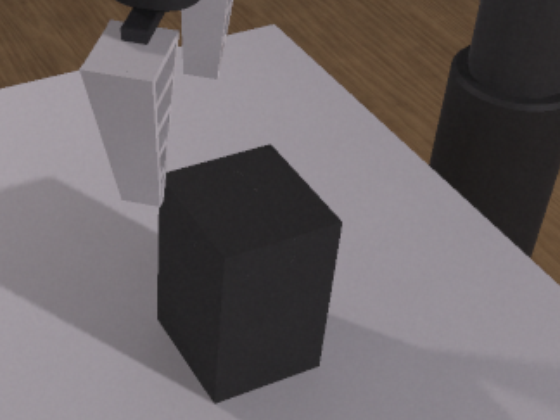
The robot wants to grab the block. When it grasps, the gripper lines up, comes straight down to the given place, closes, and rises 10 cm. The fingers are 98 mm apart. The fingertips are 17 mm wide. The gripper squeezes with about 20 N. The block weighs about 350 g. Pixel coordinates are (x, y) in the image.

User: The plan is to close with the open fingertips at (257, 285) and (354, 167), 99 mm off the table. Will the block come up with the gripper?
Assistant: No
